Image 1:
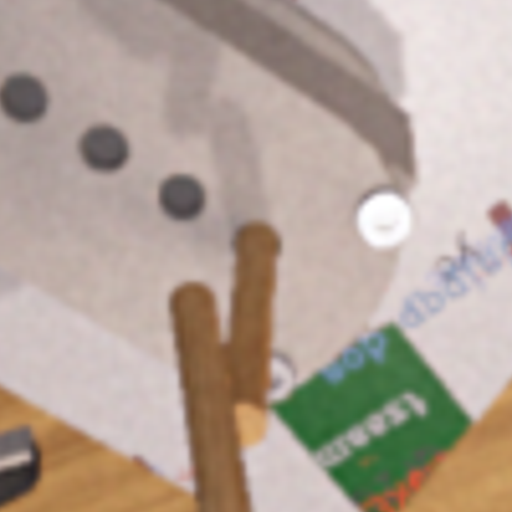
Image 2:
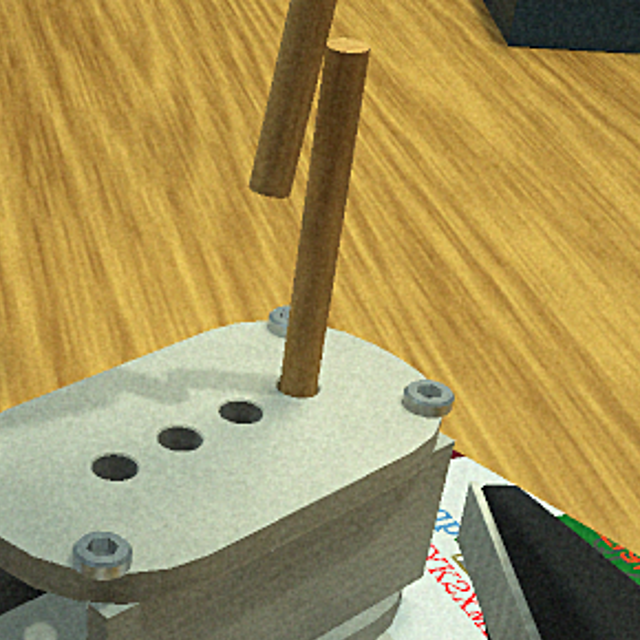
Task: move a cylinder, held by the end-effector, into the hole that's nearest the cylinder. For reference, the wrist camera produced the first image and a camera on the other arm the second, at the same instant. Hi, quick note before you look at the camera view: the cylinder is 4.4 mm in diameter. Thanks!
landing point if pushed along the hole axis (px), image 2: [244, 399]

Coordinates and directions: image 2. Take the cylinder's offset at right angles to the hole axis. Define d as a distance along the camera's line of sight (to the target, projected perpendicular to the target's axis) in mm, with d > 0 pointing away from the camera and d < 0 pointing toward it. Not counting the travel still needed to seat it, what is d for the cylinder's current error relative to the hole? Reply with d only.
2.6

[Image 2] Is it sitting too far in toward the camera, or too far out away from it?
Too far out away from it
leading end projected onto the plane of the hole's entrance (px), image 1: [207, 196]

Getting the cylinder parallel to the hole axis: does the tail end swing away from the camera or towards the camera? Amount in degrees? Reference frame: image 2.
towards, 7.0°

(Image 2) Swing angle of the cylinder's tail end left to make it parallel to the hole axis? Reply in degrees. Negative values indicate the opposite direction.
+6.4
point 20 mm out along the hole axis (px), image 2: [260, 245]
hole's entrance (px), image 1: [181, 198]
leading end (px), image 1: [192, 302]
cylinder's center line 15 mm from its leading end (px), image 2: [304, 37]
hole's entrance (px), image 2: [241, 411]
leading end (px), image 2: [269, 190]
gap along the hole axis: 24.8 mm
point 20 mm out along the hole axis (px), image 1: [167, 281]
